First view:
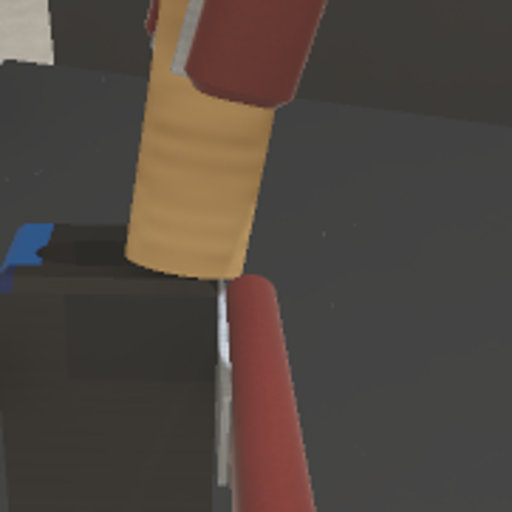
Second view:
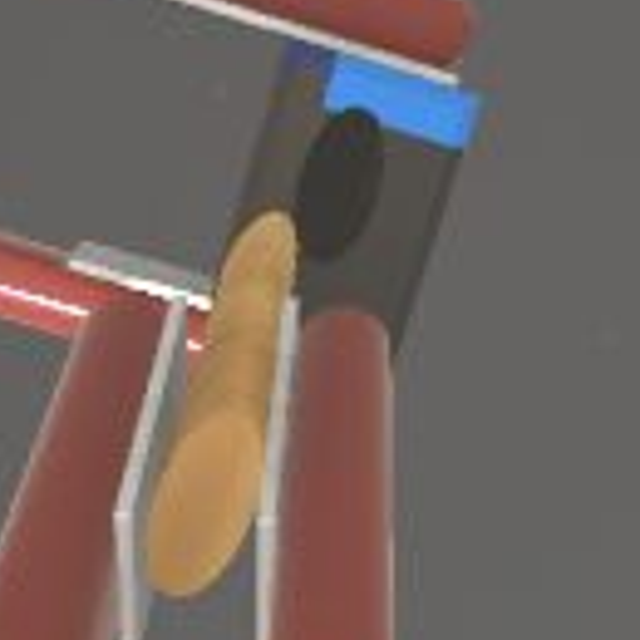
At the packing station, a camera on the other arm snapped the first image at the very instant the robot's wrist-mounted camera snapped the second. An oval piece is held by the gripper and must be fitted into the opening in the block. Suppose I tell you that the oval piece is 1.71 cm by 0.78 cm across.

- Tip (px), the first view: (183, 263)
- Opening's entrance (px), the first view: (97, 252)
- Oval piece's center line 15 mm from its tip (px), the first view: (200, 167)
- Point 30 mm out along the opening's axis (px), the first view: (91, 54)
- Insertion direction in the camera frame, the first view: [-0.01, 0.90, 0.43]
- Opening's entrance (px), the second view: (339, 185)
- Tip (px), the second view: (255, 281)
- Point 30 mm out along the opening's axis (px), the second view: (349, 222)
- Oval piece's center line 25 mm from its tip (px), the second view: (238, 356)
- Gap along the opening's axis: 1 mm
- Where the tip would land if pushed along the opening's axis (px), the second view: (255, 279)
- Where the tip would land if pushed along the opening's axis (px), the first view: (183, 271)

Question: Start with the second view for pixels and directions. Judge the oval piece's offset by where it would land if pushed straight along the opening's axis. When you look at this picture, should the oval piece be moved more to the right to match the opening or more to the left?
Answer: right

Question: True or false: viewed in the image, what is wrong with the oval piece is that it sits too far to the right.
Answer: False

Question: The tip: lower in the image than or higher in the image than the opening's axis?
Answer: Lower

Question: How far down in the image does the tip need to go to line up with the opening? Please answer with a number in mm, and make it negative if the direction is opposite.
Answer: -11

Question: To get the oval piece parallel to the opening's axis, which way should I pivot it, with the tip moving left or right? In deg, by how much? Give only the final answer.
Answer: 3° left

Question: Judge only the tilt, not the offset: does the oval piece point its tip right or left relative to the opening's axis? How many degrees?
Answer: 3° right

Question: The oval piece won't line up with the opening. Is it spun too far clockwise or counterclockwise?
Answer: It's spun 3° too far clockwise.

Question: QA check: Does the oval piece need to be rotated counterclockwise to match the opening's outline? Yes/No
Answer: Yes

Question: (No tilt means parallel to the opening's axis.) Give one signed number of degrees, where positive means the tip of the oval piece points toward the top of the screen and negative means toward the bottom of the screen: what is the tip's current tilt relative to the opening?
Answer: 7

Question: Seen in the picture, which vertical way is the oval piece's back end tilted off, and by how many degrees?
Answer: Down, 7°

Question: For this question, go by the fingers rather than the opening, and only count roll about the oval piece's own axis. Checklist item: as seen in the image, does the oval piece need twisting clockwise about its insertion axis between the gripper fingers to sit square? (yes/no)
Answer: No

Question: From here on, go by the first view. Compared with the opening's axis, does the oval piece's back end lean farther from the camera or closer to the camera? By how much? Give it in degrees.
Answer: 1° closer
